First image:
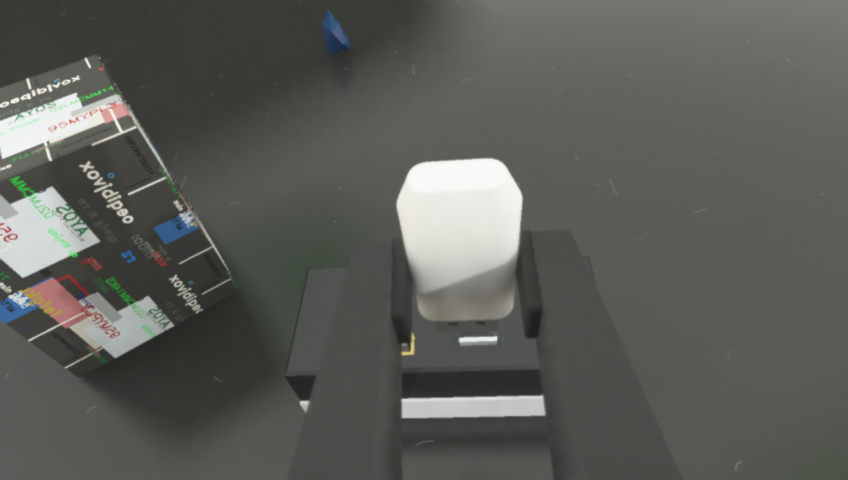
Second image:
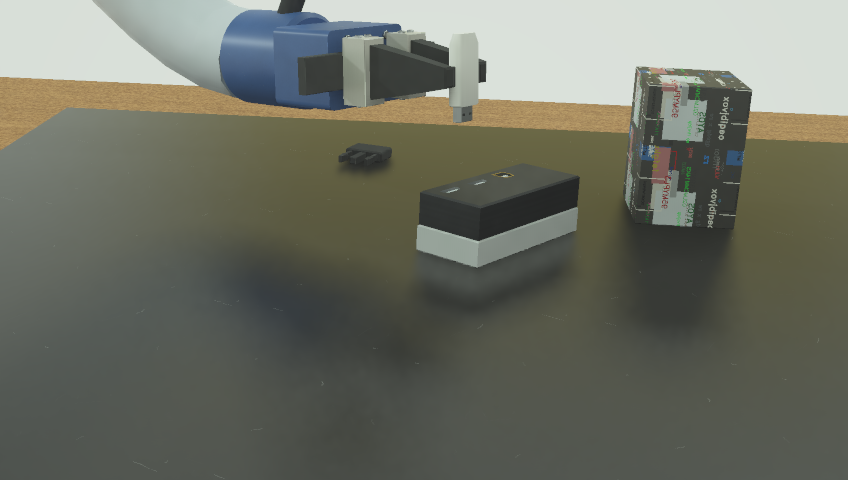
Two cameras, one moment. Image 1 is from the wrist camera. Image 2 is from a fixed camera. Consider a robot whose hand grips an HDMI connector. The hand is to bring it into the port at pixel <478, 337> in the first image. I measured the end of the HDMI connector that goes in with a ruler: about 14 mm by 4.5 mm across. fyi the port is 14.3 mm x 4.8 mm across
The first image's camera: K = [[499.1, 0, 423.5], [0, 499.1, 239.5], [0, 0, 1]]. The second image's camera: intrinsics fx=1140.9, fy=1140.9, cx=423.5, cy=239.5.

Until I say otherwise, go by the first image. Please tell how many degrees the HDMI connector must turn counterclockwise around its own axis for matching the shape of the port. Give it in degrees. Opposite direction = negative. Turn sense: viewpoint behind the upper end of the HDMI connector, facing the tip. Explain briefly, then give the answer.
Across its tip, its midline runs from (436, 324) to (496, 322)
Matched to the port, that would run from (436, 324) to (496, 322)
So it's rolled about 0°
=> 0

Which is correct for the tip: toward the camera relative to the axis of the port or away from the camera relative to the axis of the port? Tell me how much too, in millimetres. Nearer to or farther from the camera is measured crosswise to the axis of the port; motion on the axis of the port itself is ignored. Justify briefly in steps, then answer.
The first image: tip at (466, 323), port at (478, 337)
The second image: tip at (463, 121), port at (478, 182)
Let g be the gap along the axis, d the offset away from the first image's camera, and s the offset to the right in the first image
s ≈ -2.8 mm
In the first image it looks 3.3 mm out along the axis: 0.5 g + 0.86 d + 0.02 s = 3.3
In the second image it looks 33.5 mm out along the axis: 0.97 g - 0.15 d - 0.2 s = 33.5
Solving: g = 31.7 mm, d = -14.5 mm
=> toward, 14.5 mm

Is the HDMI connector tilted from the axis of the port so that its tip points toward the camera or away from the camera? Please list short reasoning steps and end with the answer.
Tip at (466, 323)
30 mm back along its center line: (461, 246)
If it were straight, that would be at (461, 238)
The difference has a component of 8.3 px toward the camera
At about 4.03 px/mm, that's 8.3 / 4.03 = 2.1 mm
Its upper end leans asin(2.1 / 30) = 4° that way, so its tip points away from the camera
=> away
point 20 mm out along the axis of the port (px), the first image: (477, 299)
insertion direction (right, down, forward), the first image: [0.10, 0.66, 0.74]
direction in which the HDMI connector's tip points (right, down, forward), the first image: [0.10, 0.61, 0.79]
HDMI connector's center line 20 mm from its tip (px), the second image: (463, 85)
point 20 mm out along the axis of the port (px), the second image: (480, 147)
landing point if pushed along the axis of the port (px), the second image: (460, 176)
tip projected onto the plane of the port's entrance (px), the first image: (470, 384)
